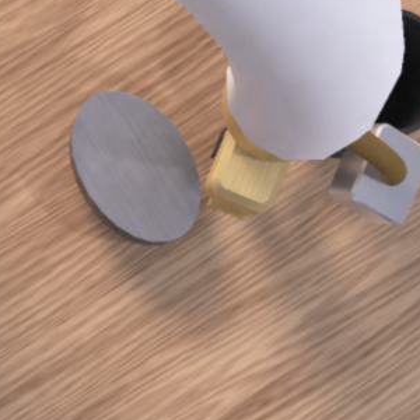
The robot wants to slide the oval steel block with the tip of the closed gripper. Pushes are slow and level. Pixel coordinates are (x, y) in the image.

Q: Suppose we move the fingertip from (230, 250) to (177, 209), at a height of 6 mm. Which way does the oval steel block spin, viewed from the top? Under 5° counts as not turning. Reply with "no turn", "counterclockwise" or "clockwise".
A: no turn
